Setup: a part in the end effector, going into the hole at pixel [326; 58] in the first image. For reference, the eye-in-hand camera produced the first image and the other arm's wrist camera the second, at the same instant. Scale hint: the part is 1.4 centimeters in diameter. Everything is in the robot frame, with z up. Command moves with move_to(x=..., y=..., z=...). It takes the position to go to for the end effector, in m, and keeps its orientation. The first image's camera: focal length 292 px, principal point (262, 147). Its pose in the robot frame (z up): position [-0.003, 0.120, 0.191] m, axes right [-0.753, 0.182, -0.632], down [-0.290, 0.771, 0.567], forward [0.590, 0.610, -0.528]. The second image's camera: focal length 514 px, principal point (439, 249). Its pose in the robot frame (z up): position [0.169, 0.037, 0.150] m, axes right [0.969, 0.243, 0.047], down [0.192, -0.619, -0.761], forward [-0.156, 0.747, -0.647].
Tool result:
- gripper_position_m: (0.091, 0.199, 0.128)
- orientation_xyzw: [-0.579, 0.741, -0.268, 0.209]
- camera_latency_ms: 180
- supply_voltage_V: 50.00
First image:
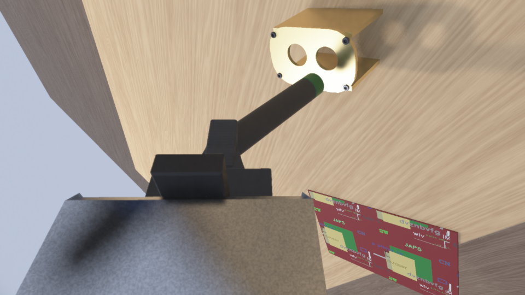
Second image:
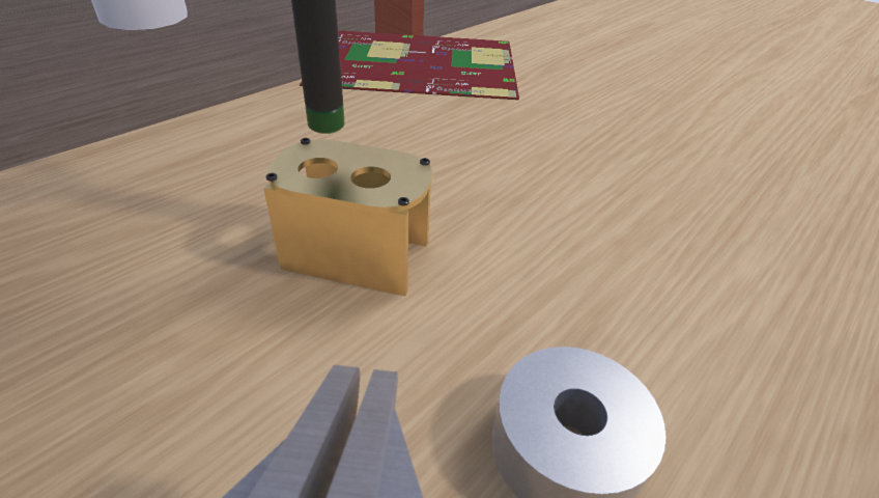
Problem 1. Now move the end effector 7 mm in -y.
move_to(x=0.091, y=0.192, z=0.128)
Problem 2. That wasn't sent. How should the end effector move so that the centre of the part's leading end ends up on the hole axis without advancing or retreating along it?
move_to(x=0.090, y=0.189, z=0.128)
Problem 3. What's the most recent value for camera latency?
180 ms
